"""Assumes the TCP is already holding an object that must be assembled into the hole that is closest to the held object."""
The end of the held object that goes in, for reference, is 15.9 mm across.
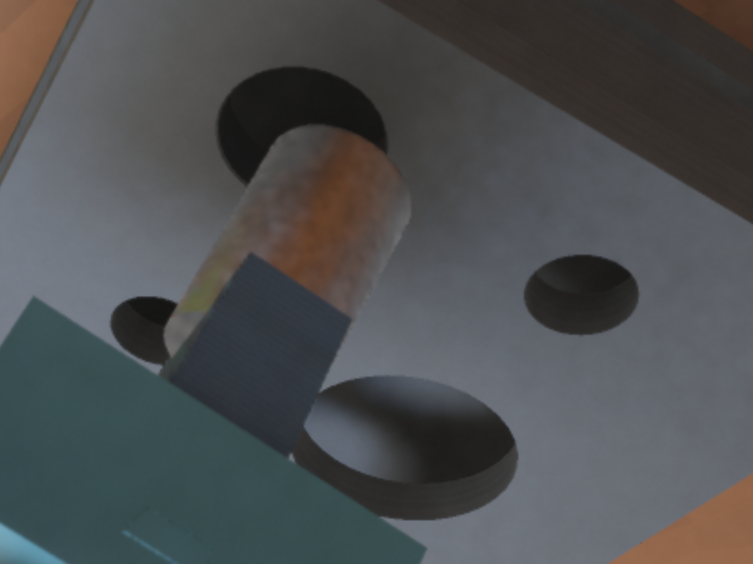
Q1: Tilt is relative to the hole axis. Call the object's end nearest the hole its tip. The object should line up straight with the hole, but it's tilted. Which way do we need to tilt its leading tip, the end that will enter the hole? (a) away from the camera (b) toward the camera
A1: a
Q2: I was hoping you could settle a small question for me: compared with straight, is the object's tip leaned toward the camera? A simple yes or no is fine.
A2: Yes
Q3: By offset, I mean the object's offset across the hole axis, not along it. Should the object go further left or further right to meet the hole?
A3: left
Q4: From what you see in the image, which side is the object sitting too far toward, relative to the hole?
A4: The right
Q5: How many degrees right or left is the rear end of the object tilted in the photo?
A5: 14° left.
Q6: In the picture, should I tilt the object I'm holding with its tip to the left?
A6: Yes
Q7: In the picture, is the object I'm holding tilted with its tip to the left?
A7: No
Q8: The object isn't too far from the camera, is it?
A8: No, it isn't.
